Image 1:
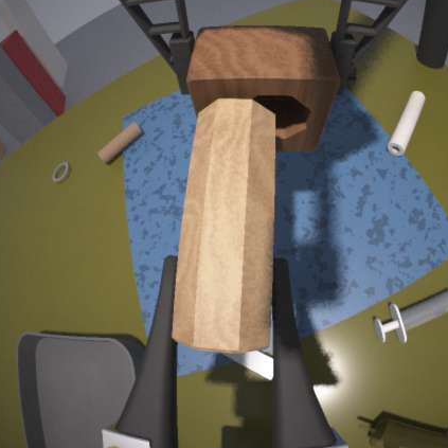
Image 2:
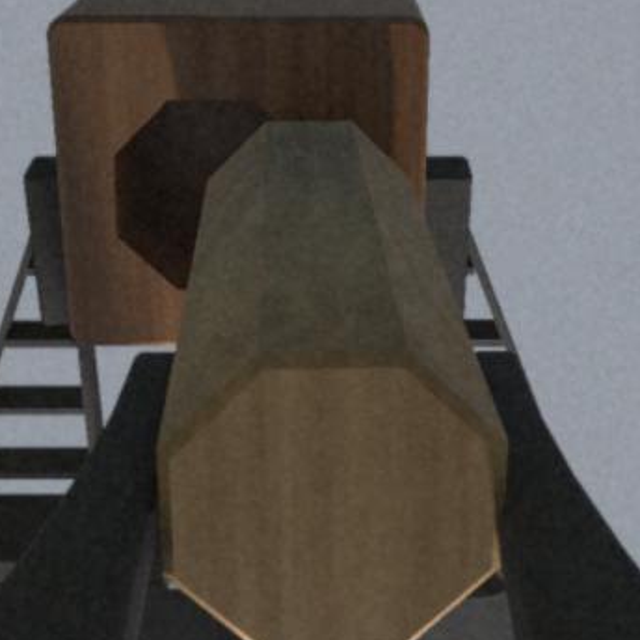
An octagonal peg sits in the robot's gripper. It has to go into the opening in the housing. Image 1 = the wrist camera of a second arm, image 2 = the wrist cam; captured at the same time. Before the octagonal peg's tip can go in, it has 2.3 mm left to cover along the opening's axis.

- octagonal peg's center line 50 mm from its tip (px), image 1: [228, 235]
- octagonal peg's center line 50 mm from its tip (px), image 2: [319, 342]
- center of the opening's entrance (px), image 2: [214, 197]
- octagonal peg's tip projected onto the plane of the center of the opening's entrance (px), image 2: [309, 211]

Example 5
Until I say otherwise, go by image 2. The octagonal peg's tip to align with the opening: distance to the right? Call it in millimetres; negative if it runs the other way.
-15.6
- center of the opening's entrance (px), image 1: [272, 119]
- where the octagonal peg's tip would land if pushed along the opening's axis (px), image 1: [237, 116]
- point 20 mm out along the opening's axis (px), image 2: [202, 240]

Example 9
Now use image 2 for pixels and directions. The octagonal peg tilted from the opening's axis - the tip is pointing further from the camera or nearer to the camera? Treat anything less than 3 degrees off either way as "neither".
neither

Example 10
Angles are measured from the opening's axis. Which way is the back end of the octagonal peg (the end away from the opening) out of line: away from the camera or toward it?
Toward it

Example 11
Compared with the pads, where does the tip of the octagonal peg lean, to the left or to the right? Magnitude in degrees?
left, 2 degrees
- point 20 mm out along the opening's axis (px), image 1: [274, 158]
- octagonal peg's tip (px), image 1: [237, 120]
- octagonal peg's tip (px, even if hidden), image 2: [309, 216]
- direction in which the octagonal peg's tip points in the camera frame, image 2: [-0.05, -0.32, 0.95]

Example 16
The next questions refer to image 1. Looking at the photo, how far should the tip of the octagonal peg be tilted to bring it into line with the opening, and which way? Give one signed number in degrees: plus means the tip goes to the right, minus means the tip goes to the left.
-2°
